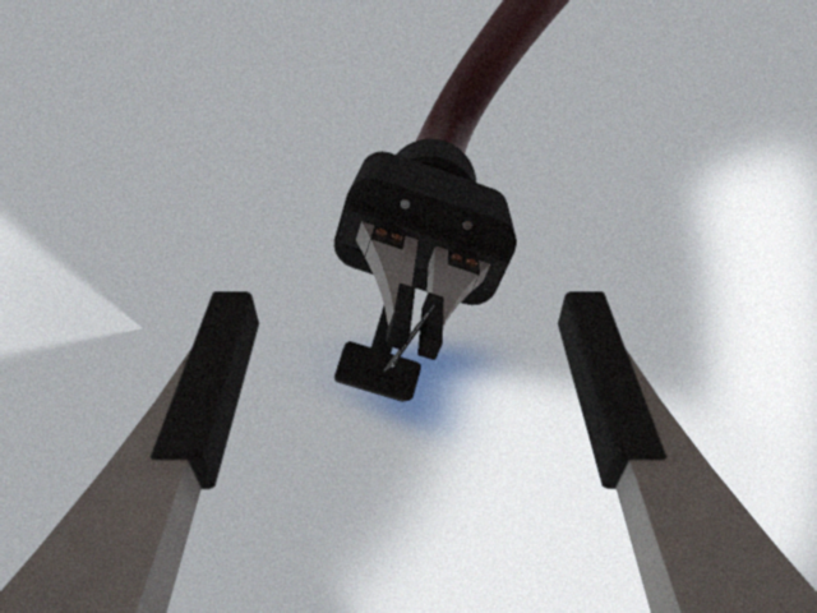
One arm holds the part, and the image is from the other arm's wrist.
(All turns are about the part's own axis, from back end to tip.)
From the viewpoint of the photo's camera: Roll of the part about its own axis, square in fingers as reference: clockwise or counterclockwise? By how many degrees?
Clockwise, 19 deg
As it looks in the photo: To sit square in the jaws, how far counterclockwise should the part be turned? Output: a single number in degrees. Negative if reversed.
19
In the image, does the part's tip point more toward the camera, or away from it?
Toward
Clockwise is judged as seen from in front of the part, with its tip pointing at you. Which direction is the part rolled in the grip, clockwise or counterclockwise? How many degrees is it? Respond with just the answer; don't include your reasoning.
Clockwise, 19 deg
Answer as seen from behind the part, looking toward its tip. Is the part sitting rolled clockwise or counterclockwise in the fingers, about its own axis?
Counterclockwise
